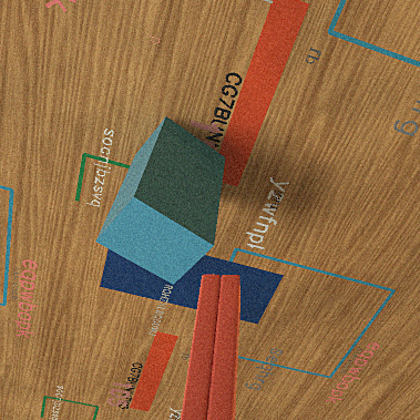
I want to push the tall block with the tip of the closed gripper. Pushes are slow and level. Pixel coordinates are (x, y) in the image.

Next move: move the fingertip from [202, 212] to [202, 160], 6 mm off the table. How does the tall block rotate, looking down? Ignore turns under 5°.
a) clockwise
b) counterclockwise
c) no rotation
b
